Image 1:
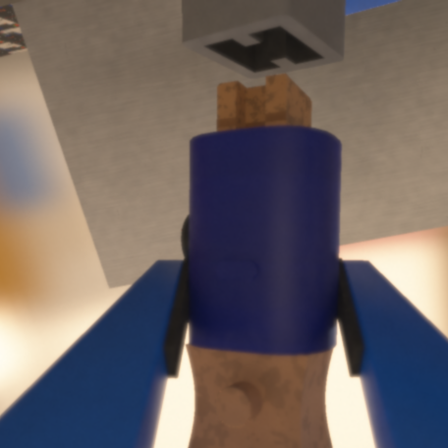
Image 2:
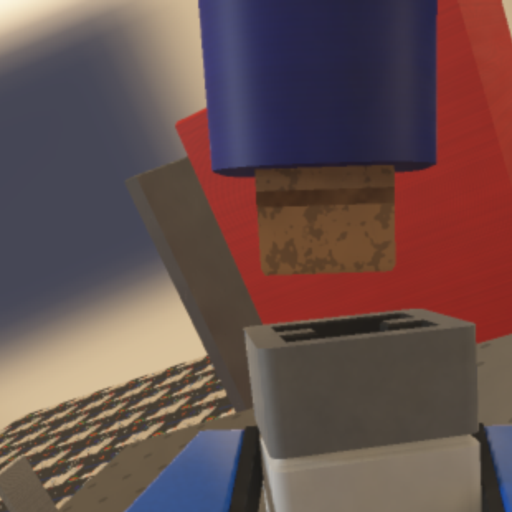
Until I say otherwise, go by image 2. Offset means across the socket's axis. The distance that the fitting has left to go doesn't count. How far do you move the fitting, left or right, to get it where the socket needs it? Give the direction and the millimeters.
1.6 mm right

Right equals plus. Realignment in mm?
1.6 mm

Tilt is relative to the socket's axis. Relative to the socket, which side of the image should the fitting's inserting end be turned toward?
Right
